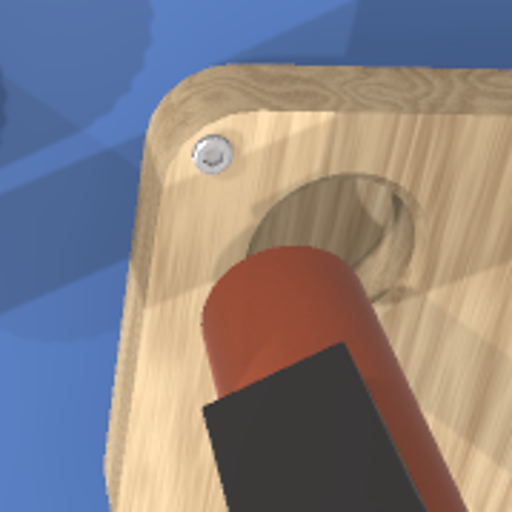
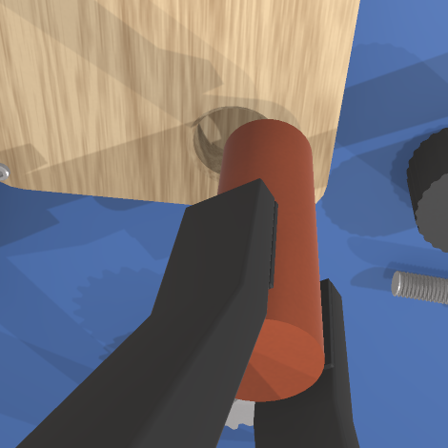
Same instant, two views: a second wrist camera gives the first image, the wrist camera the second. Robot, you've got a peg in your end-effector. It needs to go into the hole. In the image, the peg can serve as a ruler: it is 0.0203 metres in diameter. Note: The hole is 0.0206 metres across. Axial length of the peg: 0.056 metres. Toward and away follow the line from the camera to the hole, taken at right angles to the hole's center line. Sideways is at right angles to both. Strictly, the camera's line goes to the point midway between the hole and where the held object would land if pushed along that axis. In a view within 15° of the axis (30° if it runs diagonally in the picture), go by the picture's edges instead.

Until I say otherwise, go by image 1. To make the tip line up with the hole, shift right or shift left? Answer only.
right
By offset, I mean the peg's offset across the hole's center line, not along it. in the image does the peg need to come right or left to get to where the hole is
right
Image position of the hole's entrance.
(337, 256)
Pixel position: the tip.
(282, 316)
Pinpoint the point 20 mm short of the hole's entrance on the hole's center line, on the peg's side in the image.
(380, 339)
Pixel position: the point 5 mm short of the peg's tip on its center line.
(290, 338)
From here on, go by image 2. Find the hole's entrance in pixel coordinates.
(234, 147)
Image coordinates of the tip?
(267, 157)
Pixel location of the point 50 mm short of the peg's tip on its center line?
(260, 331)
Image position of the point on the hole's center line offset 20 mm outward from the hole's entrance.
(226, 200)
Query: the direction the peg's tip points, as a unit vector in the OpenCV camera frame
[-0.01, -0.58, 0.82]
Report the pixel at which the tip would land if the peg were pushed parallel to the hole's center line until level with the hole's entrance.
(269, 136)
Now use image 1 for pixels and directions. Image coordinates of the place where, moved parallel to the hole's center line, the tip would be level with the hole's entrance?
(268, 283)
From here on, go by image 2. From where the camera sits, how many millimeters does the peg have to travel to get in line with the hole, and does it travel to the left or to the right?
8.0 mm, to the left
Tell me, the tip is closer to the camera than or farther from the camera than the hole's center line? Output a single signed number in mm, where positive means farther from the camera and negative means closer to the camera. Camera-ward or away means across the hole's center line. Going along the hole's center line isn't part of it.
-4.5
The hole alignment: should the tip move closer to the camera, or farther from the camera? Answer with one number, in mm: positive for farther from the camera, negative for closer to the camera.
4.5
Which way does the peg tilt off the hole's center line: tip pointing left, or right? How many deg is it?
left, 1.4 degrees
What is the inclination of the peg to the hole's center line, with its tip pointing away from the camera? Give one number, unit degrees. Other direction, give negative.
1.1
